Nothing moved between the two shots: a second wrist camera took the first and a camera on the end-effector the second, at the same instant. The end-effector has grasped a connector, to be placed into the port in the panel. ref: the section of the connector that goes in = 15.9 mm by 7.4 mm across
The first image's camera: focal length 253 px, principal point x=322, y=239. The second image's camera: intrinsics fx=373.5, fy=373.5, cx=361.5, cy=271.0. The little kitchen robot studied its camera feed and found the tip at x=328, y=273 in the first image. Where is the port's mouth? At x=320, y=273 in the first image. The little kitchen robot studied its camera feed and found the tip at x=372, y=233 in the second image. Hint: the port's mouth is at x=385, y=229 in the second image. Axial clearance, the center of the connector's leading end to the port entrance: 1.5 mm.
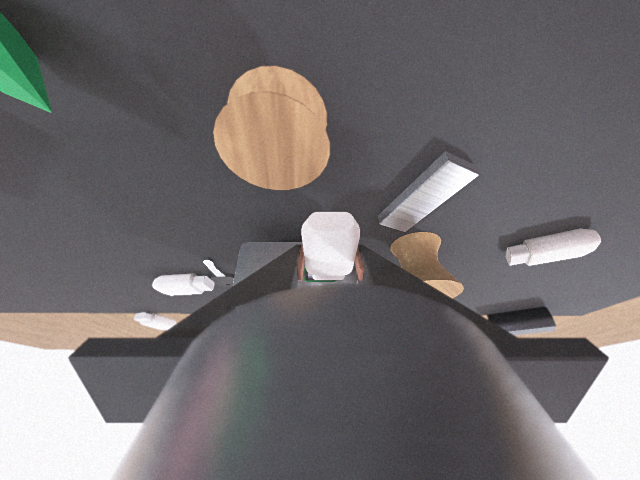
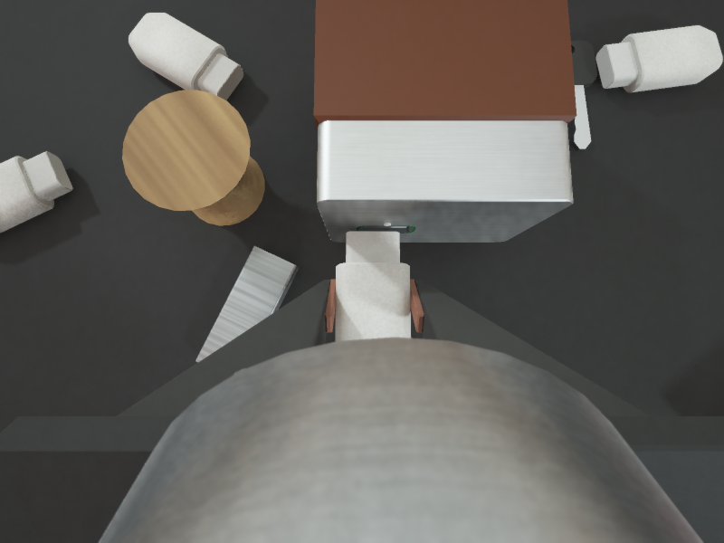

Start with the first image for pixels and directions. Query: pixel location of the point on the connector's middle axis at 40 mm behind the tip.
x=331, y=225
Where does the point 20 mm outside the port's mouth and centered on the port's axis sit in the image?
x=320, y=253
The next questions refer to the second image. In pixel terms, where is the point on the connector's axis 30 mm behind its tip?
x=373, y=334
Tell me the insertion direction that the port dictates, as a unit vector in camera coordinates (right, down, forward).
[0.00, -0.99, 0.13]
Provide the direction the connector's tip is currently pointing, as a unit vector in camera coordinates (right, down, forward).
[0.00, -0.99, 0.13]
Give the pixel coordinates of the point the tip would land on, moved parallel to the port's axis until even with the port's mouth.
x=372, y=229
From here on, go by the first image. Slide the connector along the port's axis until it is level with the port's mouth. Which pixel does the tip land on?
x=328, y=274
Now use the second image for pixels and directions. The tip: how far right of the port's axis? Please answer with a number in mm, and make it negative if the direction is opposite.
-4
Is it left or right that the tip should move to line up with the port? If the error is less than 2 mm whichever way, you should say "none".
right
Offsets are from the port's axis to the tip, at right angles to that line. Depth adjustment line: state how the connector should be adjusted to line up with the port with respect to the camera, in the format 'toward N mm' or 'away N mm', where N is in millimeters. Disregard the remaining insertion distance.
away 1 mm
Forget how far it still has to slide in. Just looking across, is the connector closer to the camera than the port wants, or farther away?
closer
